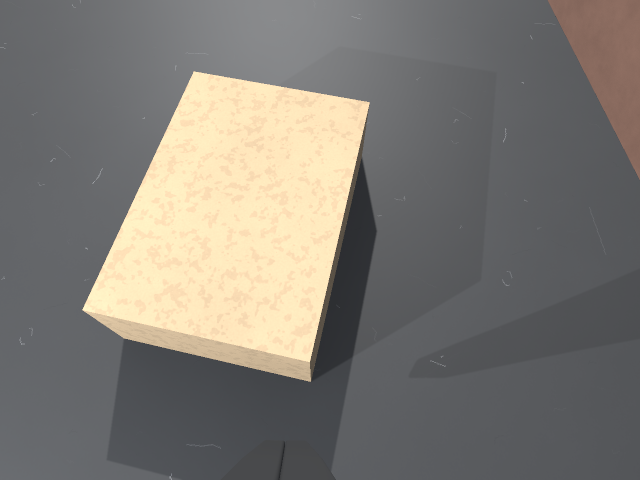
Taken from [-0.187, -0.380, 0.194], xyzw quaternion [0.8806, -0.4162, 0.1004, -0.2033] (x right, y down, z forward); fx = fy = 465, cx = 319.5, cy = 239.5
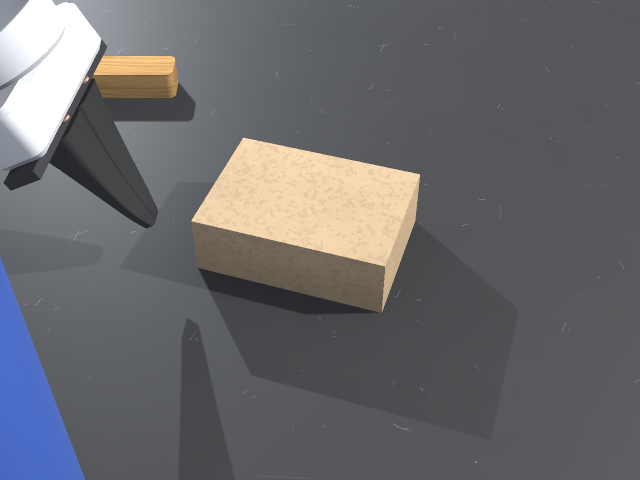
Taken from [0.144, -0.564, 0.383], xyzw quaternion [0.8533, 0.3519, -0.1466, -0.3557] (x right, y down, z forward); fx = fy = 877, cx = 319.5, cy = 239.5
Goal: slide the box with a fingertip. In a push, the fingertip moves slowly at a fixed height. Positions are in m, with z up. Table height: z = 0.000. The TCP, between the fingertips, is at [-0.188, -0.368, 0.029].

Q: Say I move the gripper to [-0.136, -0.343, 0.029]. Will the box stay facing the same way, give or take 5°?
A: No.
